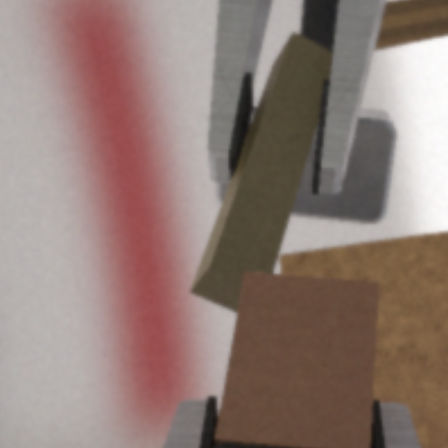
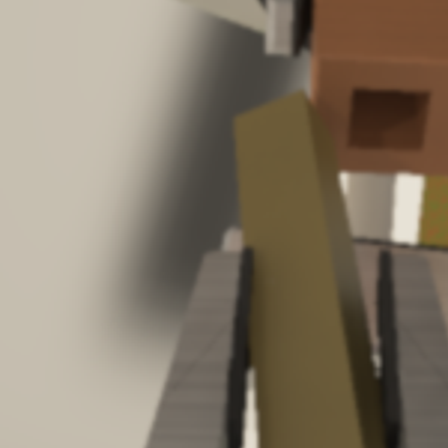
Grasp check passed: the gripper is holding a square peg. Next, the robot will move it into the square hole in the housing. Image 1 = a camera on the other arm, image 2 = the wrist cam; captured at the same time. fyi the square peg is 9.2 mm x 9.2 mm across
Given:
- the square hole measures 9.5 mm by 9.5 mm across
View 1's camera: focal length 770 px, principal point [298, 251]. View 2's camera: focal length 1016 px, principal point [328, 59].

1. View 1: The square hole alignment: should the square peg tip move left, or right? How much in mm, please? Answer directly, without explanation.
13 mm right

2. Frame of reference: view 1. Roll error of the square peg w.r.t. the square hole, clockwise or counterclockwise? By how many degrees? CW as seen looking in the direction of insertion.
27° counterclockwise

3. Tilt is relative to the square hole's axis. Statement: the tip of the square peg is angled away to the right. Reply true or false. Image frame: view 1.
false

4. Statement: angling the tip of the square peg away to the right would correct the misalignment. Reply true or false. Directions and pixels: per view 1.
true

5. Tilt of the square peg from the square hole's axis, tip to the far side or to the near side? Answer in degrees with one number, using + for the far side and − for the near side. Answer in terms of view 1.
1

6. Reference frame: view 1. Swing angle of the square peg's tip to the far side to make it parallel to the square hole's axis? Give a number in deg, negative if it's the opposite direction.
-1

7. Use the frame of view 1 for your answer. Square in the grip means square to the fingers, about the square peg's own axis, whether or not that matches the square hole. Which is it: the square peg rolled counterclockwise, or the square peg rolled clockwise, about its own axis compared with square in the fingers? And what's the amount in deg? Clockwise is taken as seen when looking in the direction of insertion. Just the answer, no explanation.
24° counterclockwise

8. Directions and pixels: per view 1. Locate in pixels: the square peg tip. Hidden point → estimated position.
[227, 292]

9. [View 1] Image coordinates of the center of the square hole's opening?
[312, 310]

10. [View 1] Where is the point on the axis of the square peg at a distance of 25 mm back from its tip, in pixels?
[269, 167]

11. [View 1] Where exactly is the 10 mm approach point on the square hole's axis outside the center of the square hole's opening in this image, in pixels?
[318, 254]

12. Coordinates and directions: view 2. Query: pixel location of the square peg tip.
[284, 129]

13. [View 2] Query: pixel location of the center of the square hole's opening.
[388, 120]

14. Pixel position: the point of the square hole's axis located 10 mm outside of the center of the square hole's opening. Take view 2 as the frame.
[392, 176]

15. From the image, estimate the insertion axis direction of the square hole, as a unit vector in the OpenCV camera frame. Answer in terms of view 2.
[0.00, -0.59, 0.81]

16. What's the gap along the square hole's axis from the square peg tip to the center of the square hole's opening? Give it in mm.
1 mm

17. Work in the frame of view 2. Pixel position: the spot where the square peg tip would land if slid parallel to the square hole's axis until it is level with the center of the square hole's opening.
[284, 123]

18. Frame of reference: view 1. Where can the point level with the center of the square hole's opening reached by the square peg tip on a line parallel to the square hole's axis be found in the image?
[226, 299]
